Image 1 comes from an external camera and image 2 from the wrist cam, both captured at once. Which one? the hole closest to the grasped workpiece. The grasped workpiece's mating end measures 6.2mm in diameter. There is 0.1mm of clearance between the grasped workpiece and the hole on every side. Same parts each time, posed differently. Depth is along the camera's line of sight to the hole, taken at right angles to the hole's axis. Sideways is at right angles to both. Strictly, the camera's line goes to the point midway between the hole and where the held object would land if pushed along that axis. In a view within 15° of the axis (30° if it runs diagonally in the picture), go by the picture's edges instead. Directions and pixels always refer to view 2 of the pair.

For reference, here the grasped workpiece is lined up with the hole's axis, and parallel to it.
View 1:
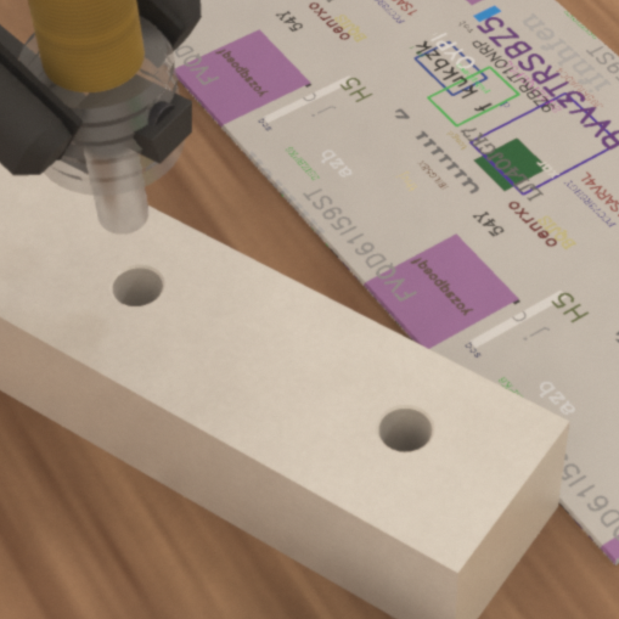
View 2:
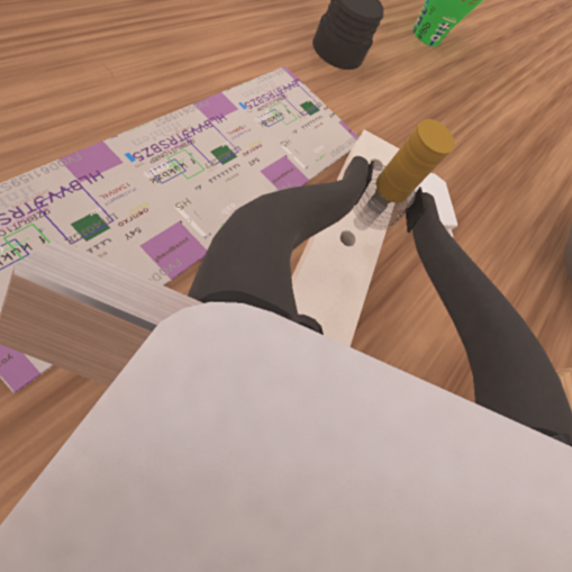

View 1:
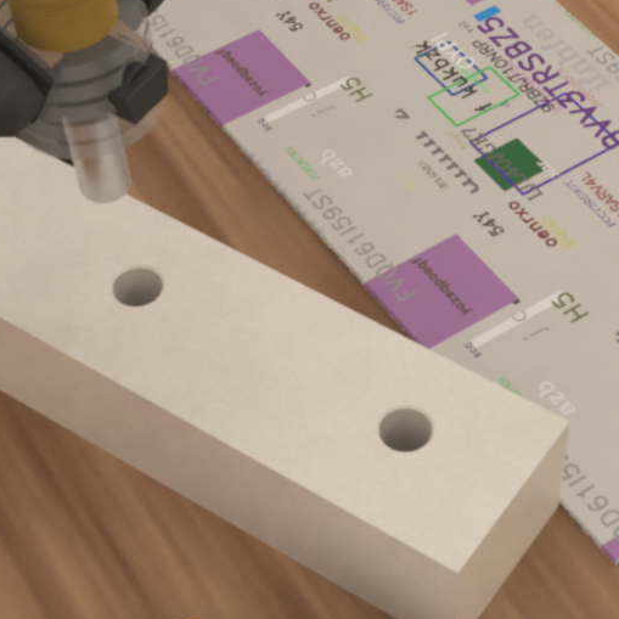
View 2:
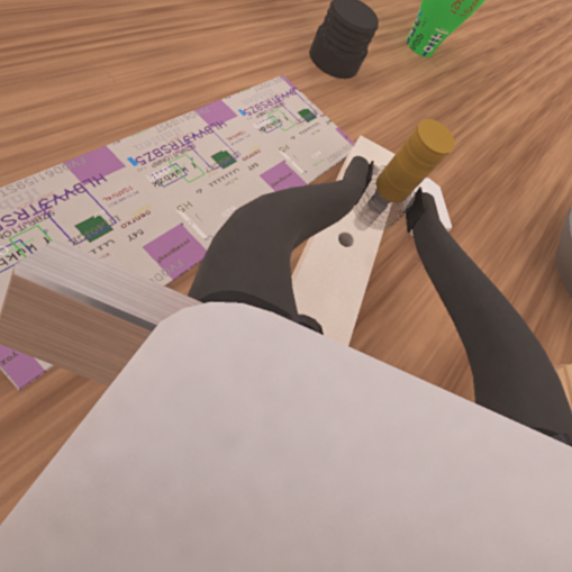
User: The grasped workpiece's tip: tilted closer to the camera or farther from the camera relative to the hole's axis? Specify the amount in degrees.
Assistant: farther, 2°
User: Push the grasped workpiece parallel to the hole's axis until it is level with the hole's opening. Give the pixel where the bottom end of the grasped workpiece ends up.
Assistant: [344, 243]

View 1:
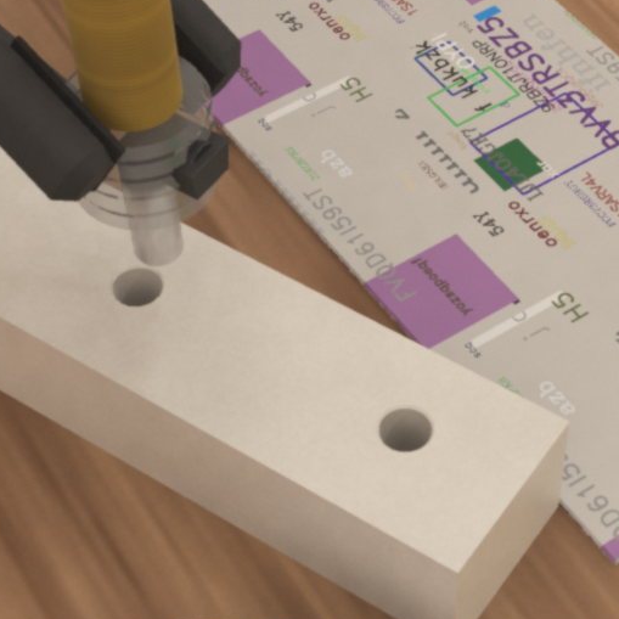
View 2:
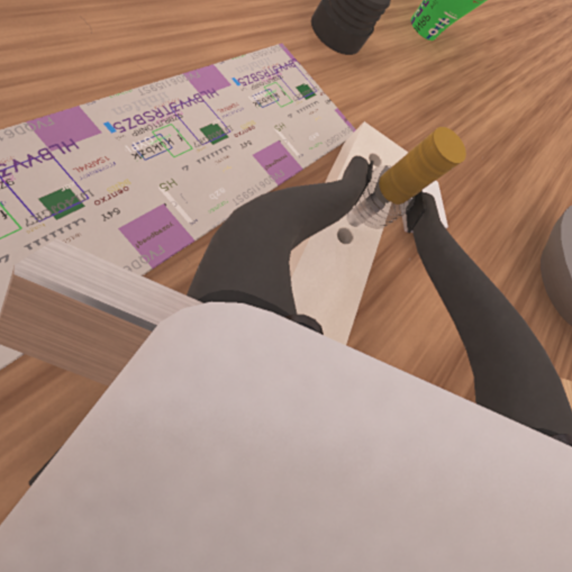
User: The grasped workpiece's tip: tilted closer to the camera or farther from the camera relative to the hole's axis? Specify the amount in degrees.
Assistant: 0°
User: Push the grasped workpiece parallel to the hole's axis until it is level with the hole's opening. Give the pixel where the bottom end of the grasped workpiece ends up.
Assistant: [344, 226]
